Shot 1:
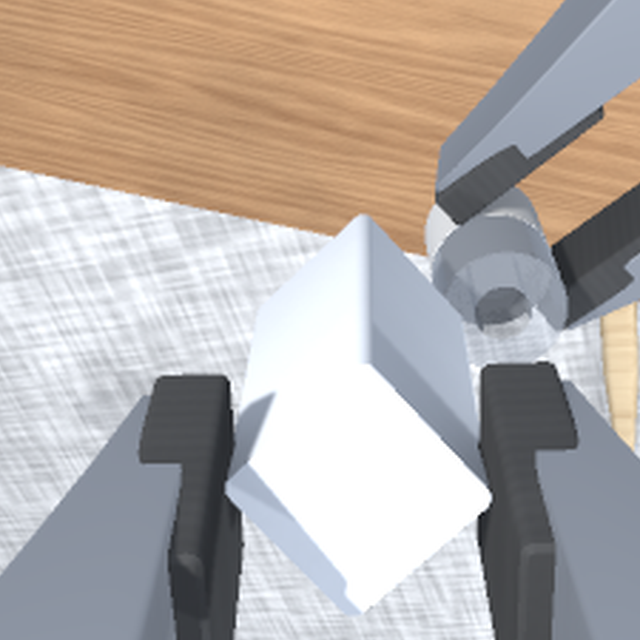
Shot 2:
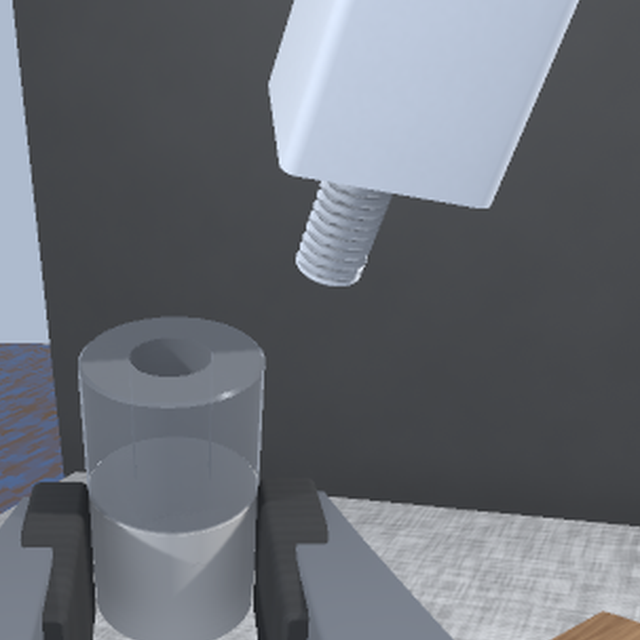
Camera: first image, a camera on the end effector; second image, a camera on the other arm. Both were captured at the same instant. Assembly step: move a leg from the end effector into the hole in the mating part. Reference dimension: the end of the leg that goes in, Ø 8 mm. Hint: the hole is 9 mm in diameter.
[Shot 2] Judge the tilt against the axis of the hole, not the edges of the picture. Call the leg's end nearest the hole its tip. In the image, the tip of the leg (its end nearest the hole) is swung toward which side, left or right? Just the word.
left

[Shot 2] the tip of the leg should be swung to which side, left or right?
right

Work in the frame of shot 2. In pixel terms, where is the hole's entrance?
(170, 356)

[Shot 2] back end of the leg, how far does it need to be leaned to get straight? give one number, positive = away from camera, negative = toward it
+8°

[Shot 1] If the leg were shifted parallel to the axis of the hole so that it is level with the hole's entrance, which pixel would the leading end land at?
(359, 290)

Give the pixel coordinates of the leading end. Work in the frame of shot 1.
(359, 300)

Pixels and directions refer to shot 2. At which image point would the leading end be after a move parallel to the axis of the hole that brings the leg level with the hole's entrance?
(324, 297)

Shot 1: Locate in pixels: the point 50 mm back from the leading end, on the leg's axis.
(358, 369)

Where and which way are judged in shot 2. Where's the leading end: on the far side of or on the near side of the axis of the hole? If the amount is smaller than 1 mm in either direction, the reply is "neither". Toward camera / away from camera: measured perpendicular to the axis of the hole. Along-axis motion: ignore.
far side

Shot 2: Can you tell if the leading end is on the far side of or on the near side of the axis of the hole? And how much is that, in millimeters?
far side, 15.4 mm

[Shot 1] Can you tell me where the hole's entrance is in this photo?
(503, 313)

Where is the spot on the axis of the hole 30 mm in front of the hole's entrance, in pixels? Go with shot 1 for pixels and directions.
(527, 406)

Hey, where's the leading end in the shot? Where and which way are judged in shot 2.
(327, 268)

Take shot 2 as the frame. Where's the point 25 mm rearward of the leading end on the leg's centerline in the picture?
(407, 47)
